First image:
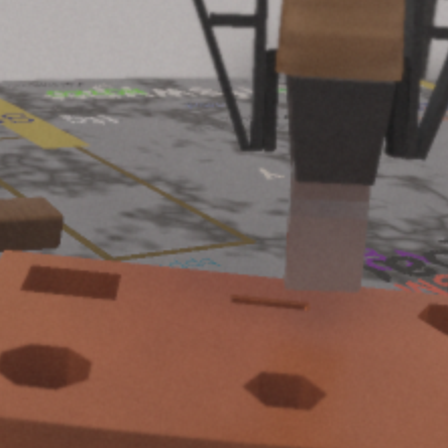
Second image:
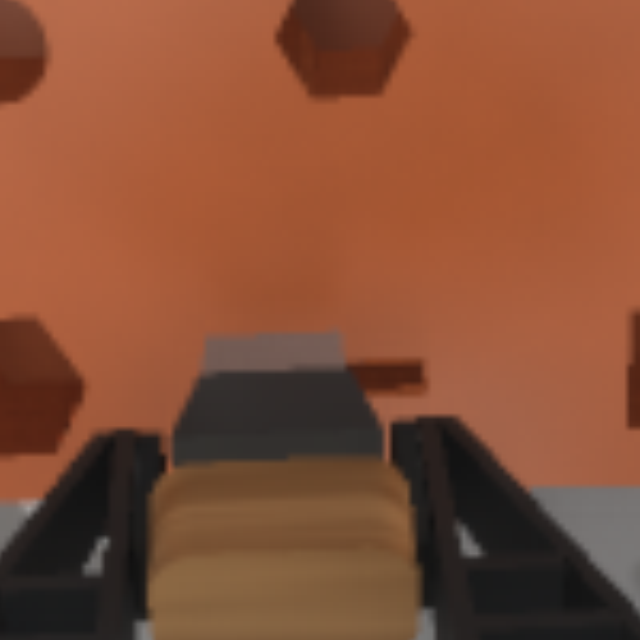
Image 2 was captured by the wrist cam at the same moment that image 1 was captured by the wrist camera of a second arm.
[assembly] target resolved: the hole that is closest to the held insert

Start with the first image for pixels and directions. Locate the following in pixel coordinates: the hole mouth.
[270, 302]

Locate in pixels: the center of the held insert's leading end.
[321, 288]

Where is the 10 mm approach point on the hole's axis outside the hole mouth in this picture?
[278, 249]

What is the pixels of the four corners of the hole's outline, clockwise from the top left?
[233, 295], [306, 303], [308, 309], [233, 301]

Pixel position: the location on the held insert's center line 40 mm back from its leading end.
[339, 54]

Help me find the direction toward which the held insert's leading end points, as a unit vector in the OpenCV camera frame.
[-0.03, 0.93, 0.36]

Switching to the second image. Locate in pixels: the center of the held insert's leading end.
[273, 346]

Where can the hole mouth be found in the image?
[355, 378]

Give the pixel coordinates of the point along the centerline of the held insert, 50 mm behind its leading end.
[284, 598]

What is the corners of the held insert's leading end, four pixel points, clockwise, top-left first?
[207, 336], [337, 330], [337, 355], [209, 361]

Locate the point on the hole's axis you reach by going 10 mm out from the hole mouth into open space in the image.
[354, 418]

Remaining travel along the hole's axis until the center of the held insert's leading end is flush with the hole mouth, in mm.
6.0 mm

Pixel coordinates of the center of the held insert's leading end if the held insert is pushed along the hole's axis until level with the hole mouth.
[276, 323]

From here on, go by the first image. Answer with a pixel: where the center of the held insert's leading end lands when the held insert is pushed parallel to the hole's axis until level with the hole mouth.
[316, 320]

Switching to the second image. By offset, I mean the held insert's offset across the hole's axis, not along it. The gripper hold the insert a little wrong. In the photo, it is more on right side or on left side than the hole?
Left side

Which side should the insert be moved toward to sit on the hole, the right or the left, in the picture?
right

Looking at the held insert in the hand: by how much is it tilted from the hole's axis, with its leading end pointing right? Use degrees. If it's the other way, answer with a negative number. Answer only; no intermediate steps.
-4

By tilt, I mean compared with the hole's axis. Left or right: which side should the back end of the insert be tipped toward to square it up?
Left

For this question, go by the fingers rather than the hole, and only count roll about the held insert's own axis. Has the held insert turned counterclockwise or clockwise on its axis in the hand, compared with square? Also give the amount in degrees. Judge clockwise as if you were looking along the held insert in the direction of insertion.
0 degrees

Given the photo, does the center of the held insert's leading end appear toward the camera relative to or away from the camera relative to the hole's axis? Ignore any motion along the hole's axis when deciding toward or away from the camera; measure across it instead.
toward

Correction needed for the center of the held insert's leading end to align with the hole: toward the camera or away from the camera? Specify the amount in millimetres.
away, 5.0 mm

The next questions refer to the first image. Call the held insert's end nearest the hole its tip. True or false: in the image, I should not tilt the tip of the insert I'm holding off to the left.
False
